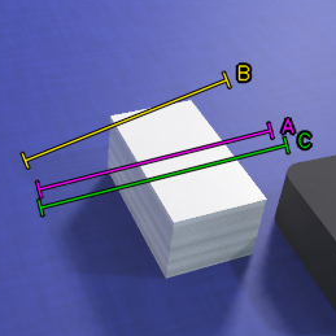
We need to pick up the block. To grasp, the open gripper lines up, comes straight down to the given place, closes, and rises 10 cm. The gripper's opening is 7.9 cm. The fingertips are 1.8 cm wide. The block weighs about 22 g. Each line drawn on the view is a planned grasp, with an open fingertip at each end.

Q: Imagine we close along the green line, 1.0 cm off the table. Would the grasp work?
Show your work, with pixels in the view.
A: Open fingertips: (40, 207) and (286, 145)
Way in: clear.
The fingers overlap it by 1.1 cm from their tips.
Width at the pads: 2.6 cm
Once gripped, the pads press on it head-on.
Weight: about 22 g
Center of mass: (179, 182), 0.5 cm horizontally from the middle of where it's gripped
The pads can hold that.
Answer: Yes.
